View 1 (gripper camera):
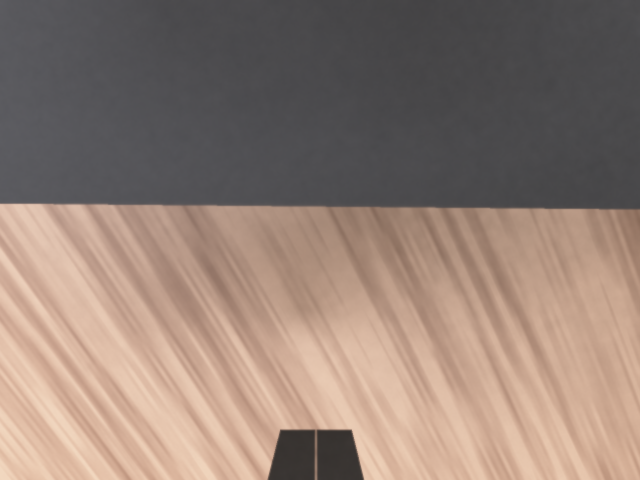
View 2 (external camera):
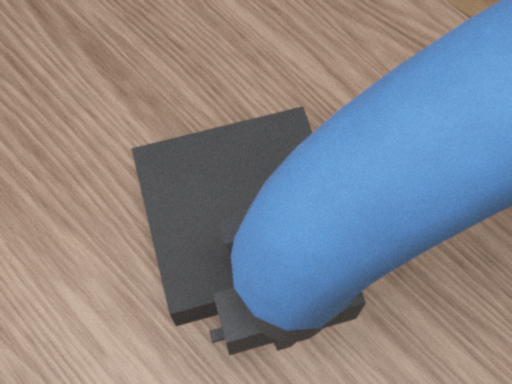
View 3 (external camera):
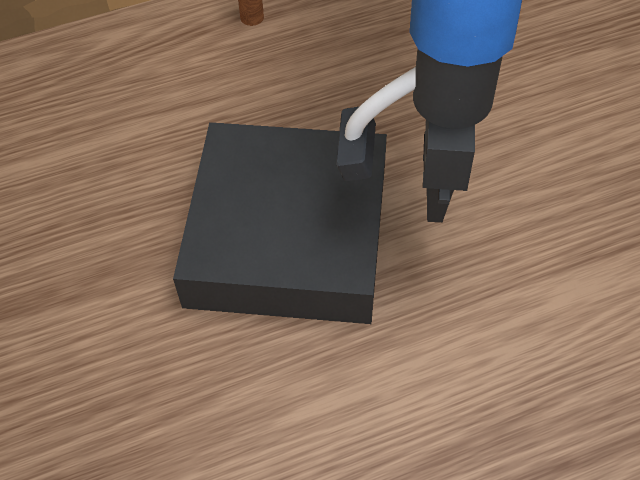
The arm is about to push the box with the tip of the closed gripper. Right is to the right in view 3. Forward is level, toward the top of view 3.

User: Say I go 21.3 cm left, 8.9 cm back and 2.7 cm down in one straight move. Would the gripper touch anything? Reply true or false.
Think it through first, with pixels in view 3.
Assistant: Path of the gripper's tip: (434, 217) to (192, 323)
Height above the table: 4.5 cm to 1.8 cm
After 4.8 cm, a finger hits the box at (378, 223).
Answer: true
